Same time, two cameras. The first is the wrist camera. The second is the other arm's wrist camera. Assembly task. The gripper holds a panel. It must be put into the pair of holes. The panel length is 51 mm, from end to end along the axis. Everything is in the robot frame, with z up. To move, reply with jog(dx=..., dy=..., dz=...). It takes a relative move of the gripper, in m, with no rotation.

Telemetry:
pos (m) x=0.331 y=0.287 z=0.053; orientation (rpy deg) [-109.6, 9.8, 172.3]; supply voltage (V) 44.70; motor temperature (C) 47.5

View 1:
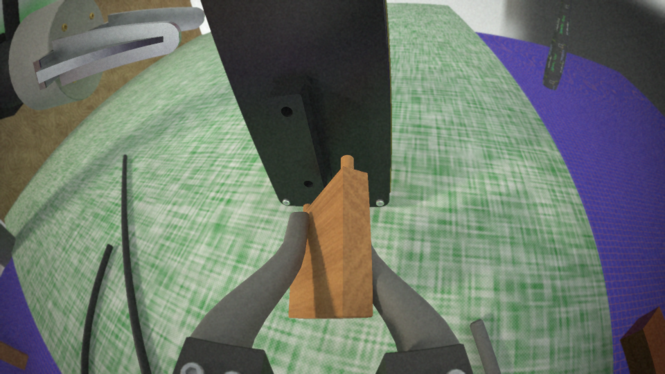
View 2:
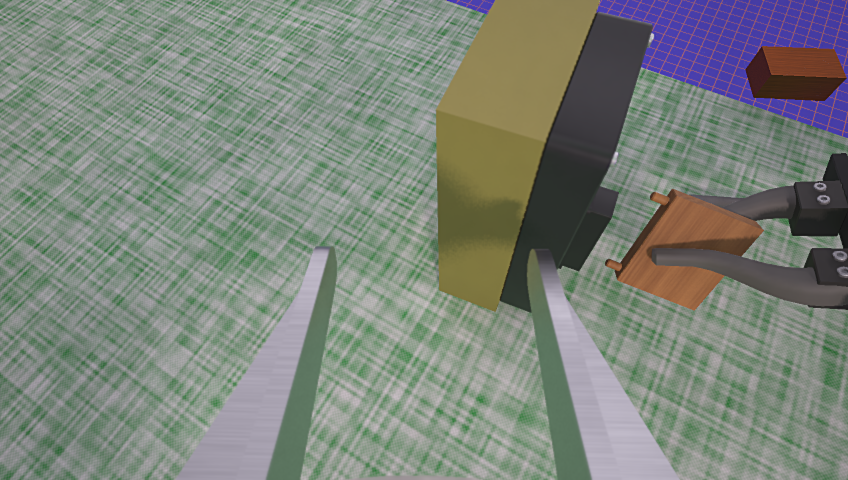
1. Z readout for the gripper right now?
0.053 m
